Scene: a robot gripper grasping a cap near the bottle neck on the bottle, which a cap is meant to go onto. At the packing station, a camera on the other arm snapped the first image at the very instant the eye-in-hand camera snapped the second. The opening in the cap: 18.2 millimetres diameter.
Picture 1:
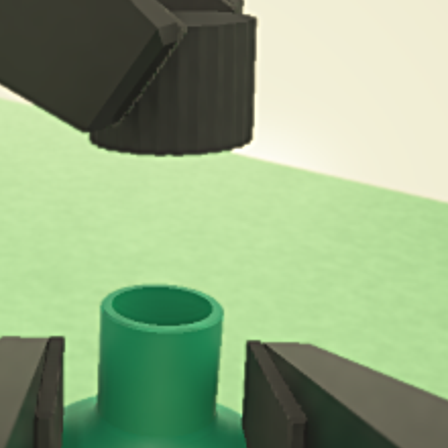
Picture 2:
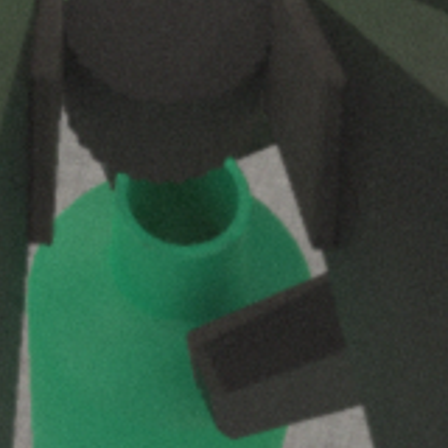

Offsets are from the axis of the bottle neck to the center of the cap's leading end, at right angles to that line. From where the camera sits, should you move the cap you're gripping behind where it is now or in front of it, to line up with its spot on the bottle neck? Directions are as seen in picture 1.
In front
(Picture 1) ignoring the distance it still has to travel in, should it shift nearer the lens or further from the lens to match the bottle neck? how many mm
nearer the lens, 4.3 mm
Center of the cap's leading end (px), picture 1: [170, 138]
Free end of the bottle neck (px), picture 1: [162, 305]
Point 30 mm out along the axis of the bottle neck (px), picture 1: [174, 93]
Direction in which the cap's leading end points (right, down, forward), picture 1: [0.02, 0.94, 0.34]
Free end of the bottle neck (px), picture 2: [183, 195]
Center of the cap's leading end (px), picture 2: [160, 96]
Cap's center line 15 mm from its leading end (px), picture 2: [167, 18]
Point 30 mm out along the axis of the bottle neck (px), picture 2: [199, 49]
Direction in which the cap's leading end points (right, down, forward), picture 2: [-0.02, 0.66, 0.75]
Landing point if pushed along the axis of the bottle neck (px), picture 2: [150, 204]
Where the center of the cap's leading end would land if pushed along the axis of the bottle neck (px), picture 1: [161, 294]
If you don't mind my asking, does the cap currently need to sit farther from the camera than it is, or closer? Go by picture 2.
farther
